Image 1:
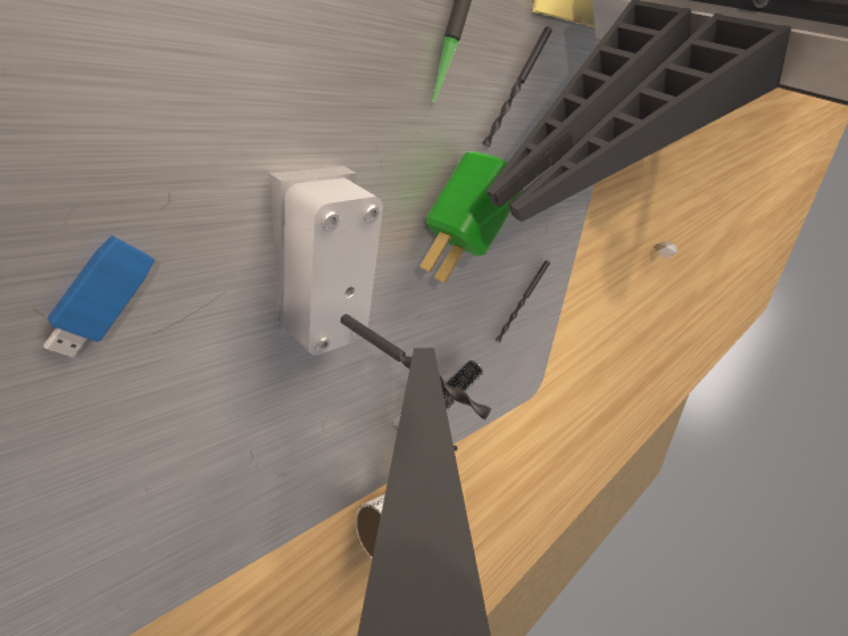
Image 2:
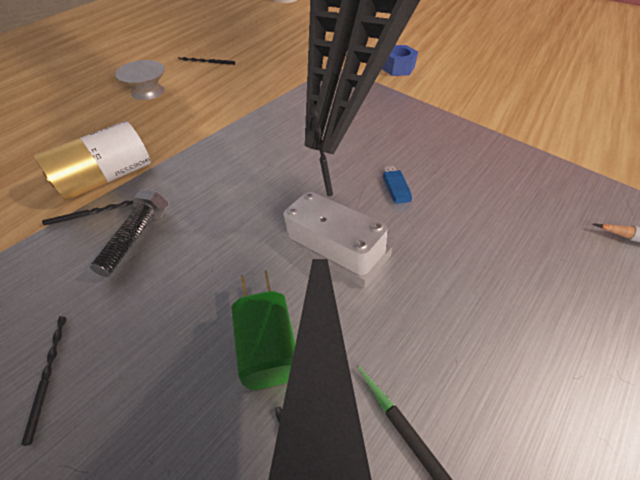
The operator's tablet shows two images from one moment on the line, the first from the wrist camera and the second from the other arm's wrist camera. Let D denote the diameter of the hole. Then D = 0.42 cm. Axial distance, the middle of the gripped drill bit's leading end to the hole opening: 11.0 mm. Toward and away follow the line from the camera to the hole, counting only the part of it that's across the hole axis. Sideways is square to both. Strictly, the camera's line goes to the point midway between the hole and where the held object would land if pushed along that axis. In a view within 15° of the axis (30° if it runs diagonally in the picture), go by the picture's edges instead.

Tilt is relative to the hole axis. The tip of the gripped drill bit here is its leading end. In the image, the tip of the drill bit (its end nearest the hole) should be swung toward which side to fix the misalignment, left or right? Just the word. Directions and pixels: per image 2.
left
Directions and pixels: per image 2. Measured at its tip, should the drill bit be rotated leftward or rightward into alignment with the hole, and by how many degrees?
Leftward, 4.7°
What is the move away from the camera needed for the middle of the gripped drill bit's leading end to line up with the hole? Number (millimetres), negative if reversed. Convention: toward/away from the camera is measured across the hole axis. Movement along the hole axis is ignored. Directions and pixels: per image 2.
-8.9
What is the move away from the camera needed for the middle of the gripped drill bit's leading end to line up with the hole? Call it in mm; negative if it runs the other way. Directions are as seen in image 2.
-8.9
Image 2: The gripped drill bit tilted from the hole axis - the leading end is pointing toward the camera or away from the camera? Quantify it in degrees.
Away, 6.0 deg
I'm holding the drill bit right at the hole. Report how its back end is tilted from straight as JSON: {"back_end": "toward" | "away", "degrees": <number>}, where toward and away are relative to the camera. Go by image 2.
{"back_end": "toward", "degrees": 6.0}
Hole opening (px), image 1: (349, 292)
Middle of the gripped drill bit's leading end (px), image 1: (343, 318)
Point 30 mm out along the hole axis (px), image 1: (402, 334)
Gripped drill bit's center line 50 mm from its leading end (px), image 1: (457, 394)
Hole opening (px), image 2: (322, 219)
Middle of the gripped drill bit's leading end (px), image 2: (330, 194)
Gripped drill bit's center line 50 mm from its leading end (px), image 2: (315, 122)
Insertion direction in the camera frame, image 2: [0.08, 0.68, 0.73]
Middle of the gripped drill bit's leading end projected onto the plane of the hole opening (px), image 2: (331, 208)
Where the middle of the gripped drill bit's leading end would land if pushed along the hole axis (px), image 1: (325, 302)
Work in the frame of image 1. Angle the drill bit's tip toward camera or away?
away
